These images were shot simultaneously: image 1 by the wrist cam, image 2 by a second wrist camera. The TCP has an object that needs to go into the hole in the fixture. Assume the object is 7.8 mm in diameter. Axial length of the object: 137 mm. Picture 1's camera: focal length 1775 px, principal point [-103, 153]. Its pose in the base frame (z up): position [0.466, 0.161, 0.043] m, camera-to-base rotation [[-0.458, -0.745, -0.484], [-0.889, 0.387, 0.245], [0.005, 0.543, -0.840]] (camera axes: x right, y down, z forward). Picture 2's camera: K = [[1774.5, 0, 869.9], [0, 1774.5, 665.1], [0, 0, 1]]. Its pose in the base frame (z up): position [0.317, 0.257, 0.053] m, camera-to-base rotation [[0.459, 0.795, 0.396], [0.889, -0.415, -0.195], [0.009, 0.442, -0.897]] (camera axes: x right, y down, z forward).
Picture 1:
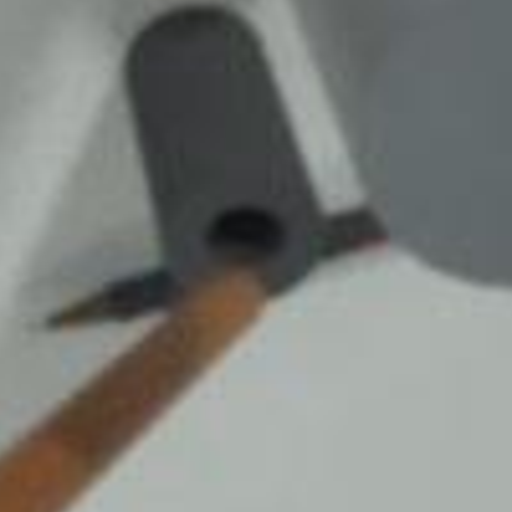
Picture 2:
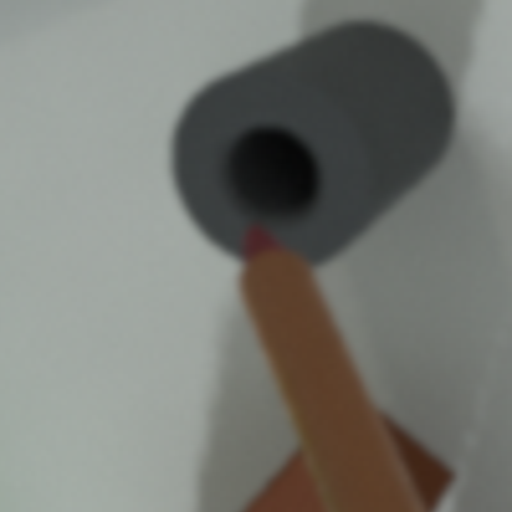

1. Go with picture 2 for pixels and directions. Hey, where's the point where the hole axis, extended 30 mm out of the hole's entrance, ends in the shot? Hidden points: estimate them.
[180, 233]
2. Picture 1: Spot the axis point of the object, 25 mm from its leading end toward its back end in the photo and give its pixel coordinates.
[203, 327]
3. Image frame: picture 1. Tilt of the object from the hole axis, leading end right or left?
Right
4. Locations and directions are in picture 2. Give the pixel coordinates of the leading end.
[249, 220]
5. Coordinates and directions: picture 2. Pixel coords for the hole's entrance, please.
[271, 173]
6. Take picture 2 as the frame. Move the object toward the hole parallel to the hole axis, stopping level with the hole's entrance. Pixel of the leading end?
[281, 197]
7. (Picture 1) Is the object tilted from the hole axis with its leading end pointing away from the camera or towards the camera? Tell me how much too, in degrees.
29 degrees away
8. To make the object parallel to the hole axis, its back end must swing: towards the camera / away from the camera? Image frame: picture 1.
Away
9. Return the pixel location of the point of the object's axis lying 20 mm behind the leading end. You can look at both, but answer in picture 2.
[295, 326]
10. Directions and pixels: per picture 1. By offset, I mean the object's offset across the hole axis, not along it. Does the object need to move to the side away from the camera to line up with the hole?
Yes
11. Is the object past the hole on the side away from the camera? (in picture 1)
No
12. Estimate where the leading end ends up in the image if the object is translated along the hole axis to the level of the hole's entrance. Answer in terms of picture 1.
[241, 225]
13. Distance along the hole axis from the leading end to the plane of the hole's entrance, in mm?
11.8 mm
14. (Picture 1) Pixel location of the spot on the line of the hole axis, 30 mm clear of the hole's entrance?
[287, 388]
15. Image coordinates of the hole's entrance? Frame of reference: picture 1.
[244, 241]
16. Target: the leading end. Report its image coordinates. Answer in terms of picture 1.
[257, 278]
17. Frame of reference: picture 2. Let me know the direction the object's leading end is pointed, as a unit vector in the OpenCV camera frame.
[-0.44, -0.68, 0.59]
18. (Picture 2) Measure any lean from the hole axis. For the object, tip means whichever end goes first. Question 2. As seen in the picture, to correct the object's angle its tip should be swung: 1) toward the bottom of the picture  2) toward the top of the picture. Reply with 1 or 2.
1
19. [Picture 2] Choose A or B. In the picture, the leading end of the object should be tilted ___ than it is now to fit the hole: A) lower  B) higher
A
